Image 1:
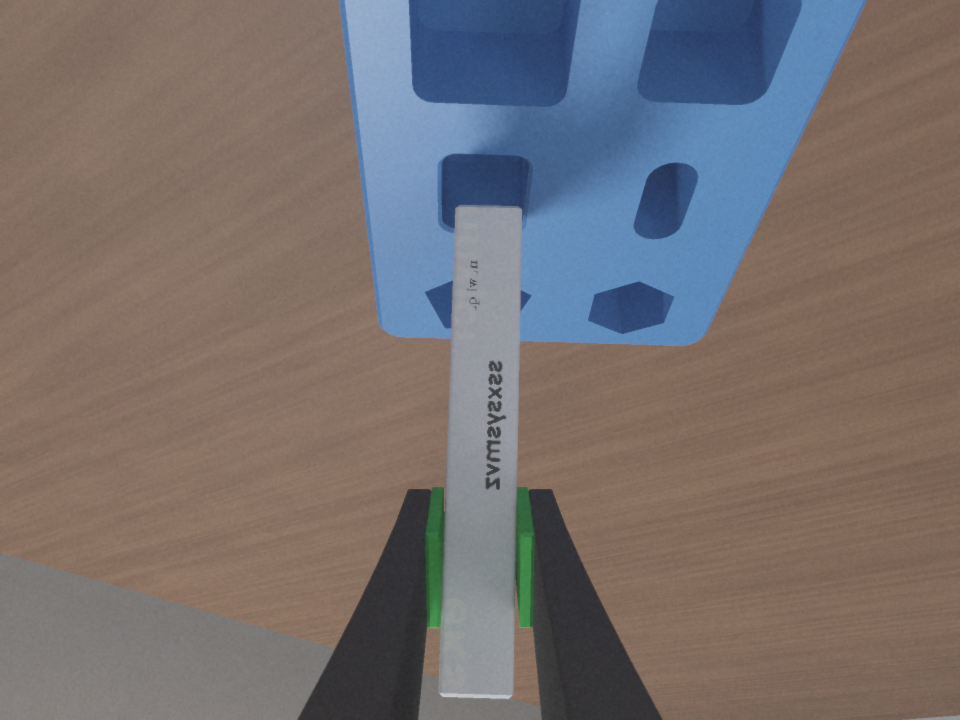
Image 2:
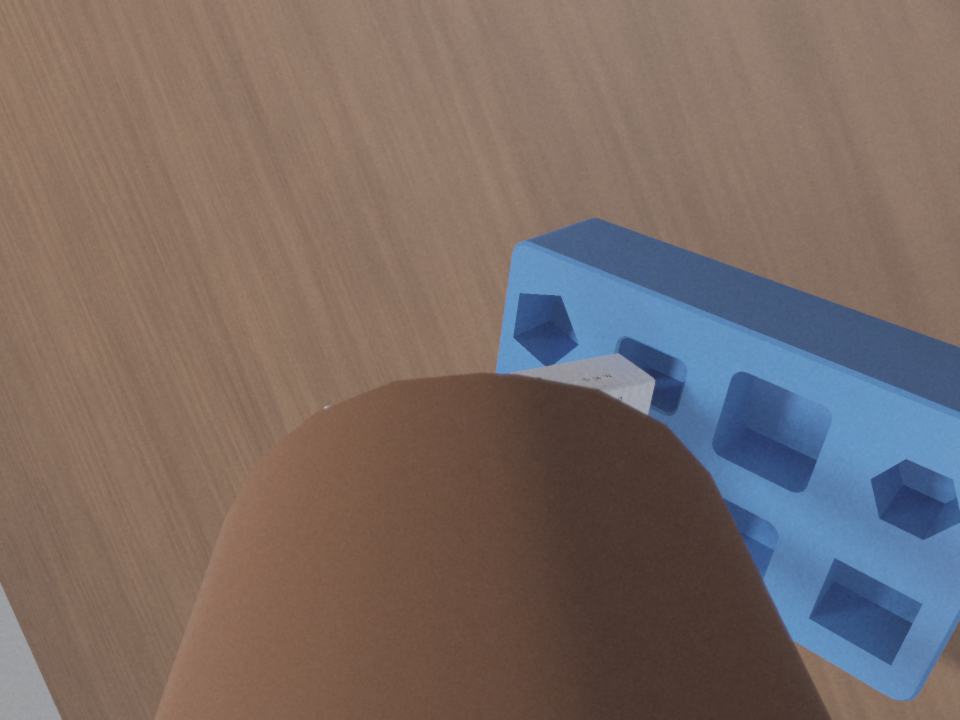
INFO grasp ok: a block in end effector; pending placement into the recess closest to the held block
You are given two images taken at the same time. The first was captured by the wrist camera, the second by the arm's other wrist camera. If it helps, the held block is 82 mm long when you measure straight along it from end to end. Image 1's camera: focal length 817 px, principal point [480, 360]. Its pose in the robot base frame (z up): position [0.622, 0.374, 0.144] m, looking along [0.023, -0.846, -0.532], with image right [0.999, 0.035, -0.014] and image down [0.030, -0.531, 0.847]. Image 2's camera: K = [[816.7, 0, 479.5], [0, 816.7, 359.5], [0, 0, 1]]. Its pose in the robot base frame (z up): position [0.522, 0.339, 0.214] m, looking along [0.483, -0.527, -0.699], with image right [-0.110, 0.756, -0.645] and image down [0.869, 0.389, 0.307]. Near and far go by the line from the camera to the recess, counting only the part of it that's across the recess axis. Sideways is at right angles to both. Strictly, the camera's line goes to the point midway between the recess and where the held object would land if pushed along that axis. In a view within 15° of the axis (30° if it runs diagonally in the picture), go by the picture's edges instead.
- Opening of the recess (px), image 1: [483, 196]
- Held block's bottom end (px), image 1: [488, 220]
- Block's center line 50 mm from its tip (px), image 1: [481, 494]
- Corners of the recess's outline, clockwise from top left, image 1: [441, 155], [530, 159], [521, 233], [441, 230]
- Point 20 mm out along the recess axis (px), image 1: [482, 281]
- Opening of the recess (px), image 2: [646, 375]
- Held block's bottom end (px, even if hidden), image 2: [633, 385]
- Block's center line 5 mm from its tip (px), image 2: [618, 388]
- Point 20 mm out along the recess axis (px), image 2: [606, 401]
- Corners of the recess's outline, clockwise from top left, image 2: [620, 335], [687, 364], [673, 416], [609, 386]
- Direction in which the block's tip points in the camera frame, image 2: [0.87, -0.15, 0.47]
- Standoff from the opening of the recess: 5.3 mm
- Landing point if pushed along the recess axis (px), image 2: [643, 378]
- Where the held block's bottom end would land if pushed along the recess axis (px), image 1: [489, 199]
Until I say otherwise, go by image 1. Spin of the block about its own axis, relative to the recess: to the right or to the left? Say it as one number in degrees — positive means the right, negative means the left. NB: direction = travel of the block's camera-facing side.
-2.2
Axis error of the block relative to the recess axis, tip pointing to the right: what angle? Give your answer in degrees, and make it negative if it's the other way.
0.8
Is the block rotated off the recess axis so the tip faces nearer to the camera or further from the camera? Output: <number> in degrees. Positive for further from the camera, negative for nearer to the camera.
-20.8
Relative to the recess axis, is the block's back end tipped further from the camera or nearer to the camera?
Further
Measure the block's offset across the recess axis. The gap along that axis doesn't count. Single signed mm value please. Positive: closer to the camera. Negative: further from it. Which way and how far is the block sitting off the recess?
-0.6
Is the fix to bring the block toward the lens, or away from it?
Toward the lens, 0.6 mm.
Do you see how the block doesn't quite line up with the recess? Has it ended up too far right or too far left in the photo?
It's ended up too far right.
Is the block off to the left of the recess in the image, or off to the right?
It's off to the right.
